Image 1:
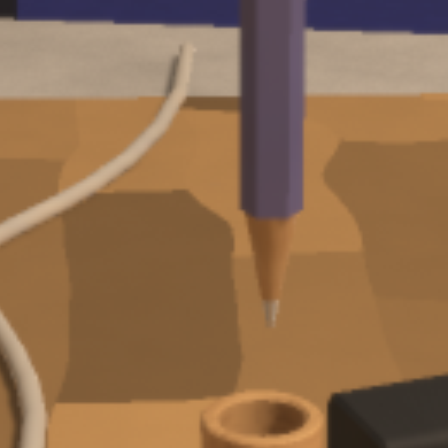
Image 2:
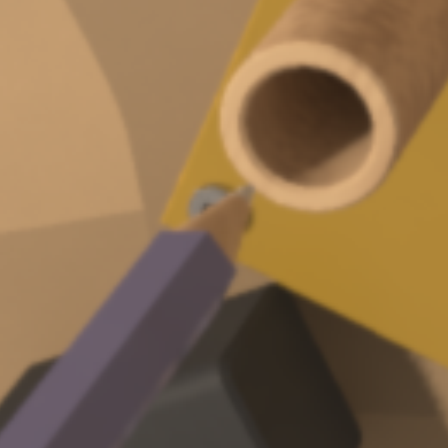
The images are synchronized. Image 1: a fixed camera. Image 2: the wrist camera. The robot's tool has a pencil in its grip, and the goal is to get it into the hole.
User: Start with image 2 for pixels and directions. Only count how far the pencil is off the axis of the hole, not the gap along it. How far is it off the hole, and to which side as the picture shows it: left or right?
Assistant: 1.1 mm to the left
